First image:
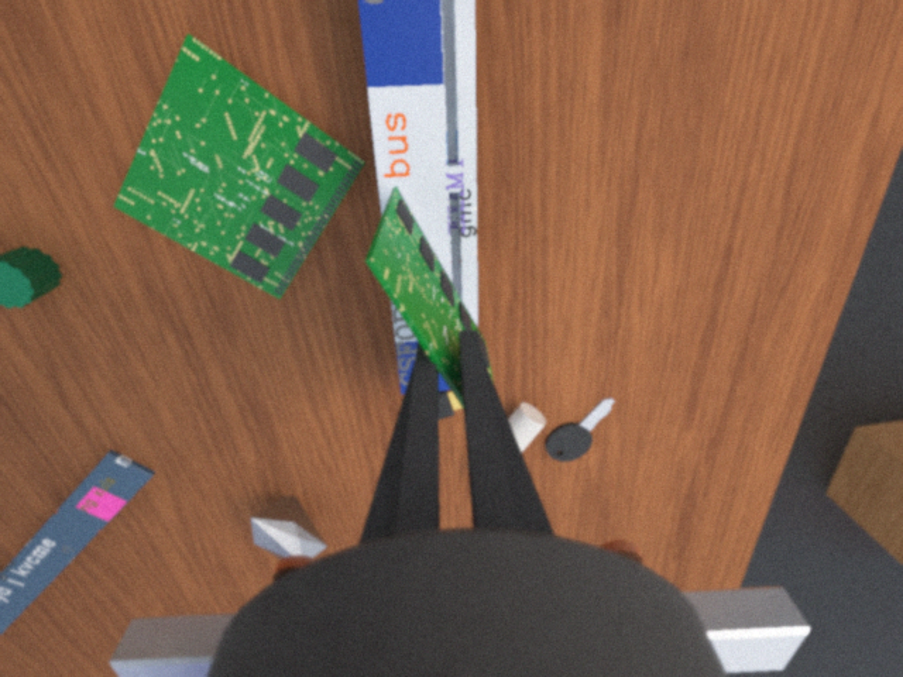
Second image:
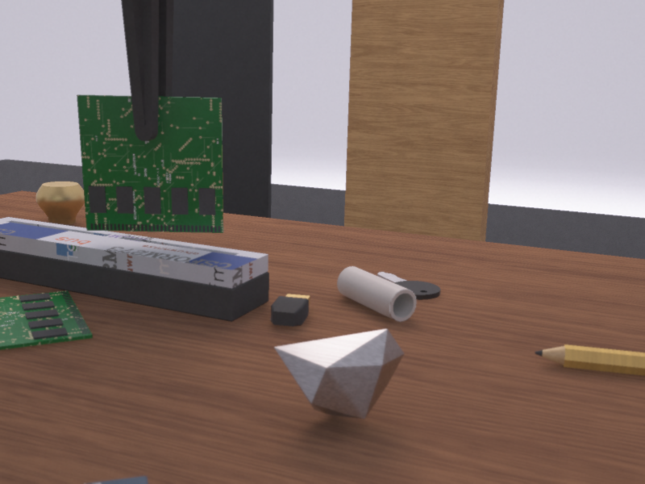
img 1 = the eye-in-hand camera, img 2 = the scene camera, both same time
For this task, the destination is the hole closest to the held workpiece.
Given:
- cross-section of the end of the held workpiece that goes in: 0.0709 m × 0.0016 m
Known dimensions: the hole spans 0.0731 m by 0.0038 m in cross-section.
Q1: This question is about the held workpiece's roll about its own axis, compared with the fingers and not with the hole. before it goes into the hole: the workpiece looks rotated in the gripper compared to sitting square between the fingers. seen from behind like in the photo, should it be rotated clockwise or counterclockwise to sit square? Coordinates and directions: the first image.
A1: clockwise

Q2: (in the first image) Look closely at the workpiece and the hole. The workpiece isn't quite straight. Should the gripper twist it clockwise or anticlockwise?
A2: clockwise

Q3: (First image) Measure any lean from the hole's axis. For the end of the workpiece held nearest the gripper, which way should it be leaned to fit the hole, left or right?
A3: right

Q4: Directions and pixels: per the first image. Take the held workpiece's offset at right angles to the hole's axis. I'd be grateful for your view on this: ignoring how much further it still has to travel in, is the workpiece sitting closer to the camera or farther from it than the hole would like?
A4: closer

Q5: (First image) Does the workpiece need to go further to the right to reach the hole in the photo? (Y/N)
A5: Y

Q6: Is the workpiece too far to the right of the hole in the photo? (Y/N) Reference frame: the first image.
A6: N
